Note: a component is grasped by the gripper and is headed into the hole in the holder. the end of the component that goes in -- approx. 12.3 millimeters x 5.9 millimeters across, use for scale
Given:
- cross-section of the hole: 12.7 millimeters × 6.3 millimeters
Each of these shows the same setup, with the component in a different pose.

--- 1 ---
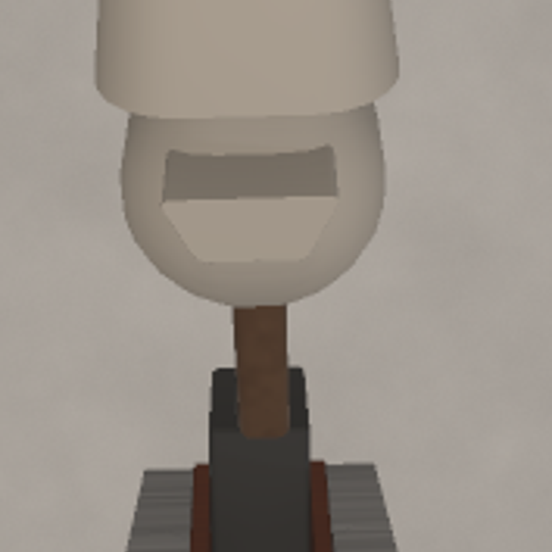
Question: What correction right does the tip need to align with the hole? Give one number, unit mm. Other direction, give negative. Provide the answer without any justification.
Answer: -1
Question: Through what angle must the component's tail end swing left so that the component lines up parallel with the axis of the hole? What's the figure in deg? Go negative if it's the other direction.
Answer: -1.2
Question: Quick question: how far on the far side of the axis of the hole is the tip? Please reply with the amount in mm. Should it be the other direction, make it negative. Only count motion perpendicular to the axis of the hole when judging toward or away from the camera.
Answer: -11
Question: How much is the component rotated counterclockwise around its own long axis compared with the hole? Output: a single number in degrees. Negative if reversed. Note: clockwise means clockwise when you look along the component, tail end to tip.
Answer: -0.8
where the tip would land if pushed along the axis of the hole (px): [265, 434]
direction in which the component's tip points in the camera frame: [0.01, 0.84, 0.54]
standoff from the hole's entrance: 4 mm

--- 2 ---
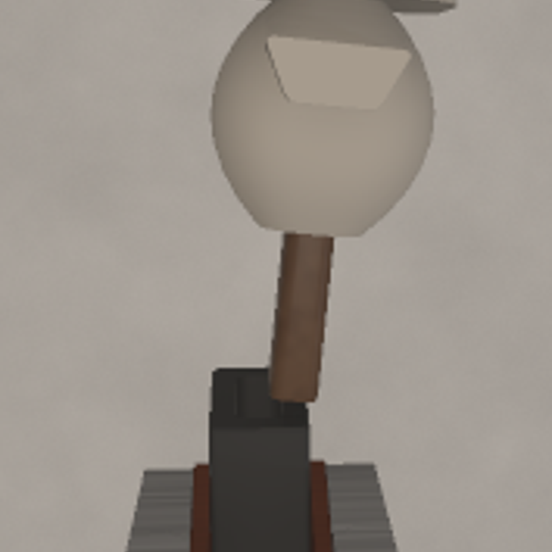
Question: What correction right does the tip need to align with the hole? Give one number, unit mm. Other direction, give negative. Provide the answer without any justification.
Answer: -4
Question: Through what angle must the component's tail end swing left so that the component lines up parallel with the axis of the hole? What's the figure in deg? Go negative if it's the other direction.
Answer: 6.7
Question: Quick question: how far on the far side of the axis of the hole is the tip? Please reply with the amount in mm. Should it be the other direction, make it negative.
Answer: -3
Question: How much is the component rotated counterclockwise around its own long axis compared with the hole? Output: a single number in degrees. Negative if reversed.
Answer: 0.0
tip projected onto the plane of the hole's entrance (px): [292, 407]
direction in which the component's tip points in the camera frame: [-0.10, 0.99, 0.04]
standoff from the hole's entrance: 2 mm

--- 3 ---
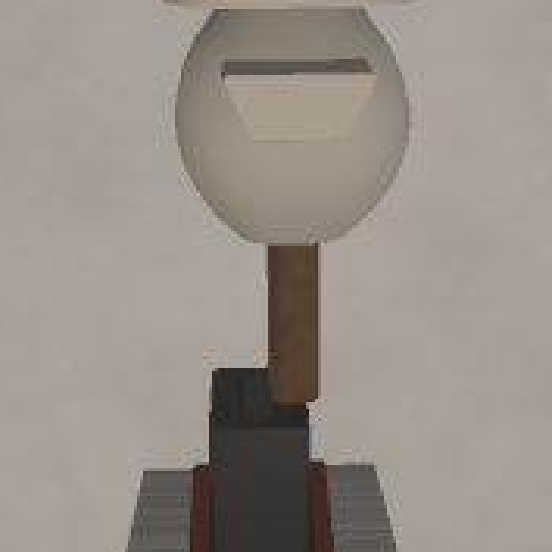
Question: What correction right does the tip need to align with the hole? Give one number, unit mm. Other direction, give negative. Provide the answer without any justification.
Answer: -4
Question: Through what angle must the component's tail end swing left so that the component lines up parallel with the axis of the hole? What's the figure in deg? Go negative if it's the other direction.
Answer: 0.0
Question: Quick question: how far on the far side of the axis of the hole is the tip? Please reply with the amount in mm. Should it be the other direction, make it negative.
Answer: -4
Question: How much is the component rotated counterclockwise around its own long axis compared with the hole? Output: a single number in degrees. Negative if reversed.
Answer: 1.2
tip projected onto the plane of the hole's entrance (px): [293, 407]
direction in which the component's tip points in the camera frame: [0.00, 0.97, 0.25]
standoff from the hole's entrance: 3 mm
